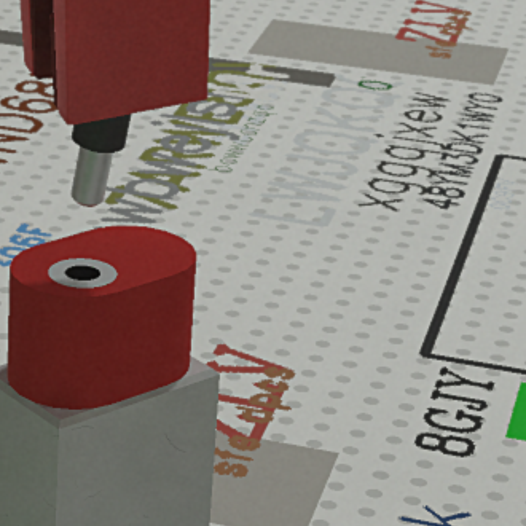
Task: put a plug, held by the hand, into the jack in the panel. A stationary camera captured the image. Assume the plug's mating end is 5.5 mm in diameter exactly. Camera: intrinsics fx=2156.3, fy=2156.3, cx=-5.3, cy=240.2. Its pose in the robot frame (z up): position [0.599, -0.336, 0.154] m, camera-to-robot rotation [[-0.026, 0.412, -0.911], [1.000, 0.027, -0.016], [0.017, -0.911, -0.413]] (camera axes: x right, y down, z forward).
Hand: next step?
Swing the plug's upper end 8 degrees left and 3 degrees away from the camera, pivoting on its tip. Then push it straight in.
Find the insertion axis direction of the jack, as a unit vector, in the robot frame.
[0.00, 0.00, -1.00]
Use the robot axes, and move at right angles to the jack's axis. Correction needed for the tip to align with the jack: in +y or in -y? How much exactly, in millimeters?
0.2 mm -y
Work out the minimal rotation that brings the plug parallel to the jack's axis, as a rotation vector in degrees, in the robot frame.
[8, -3, 0]
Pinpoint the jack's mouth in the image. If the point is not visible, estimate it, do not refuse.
[82, 273]
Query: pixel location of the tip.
[86, 201]
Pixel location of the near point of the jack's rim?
[82, 280]
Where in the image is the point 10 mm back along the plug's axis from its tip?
[97, 146]
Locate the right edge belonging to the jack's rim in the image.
[100, 273]
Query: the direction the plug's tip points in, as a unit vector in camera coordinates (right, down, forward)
[-0.15, 0.87, 0.46]
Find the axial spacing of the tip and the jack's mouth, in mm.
12.9
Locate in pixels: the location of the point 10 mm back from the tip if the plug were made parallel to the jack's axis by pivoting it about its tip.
[88, 144]
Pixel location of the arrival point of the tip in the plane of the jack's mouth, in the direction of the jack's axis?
[83, 273]
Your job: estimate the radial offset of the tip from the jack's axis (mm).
0.2
